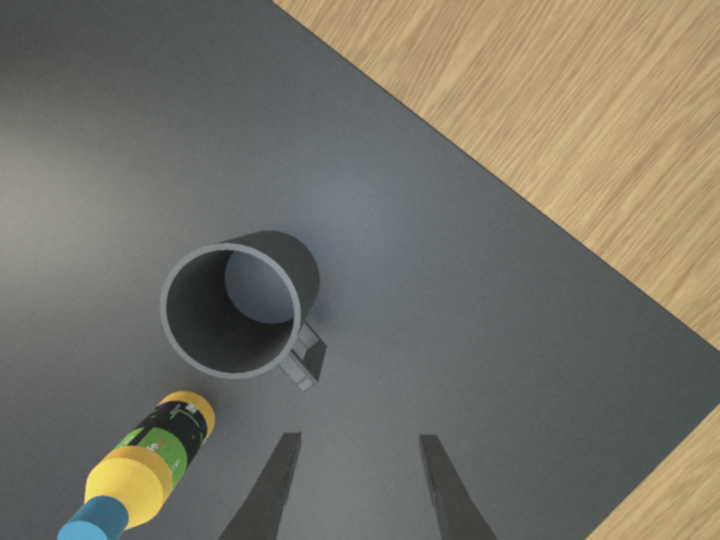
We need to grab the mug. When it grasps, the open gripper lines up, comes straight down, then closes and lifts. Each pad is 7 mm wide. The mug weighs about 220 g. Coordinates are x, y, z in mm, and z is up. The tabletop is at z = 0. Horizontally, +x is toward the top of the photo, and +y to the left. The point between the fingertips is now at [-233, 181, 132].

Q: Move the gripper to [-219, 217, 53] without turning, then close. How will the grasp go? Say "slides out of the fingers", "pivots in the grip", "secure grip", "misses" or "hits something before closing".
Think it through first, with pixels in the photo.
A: Open fingertips: [265, 347] and [348, 348]
Their height above the table: 53 mm
Way in: a finger hits the mug at [248, 376].
Answer: hits something before closing
